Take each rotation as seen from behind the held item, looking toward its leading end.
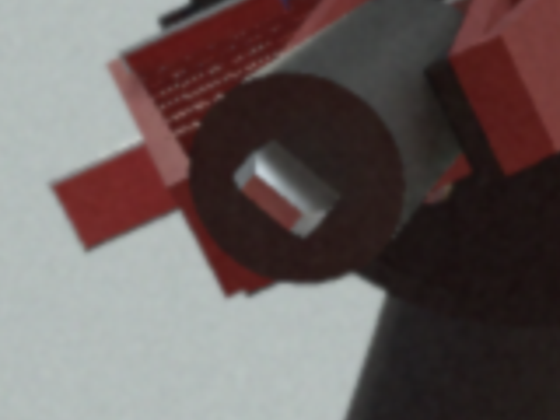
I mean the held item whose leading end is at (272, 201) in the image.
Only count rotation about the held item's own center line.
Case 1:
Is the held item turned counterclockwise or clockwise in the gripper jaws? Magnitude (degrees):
Clockwise, 24 degrees
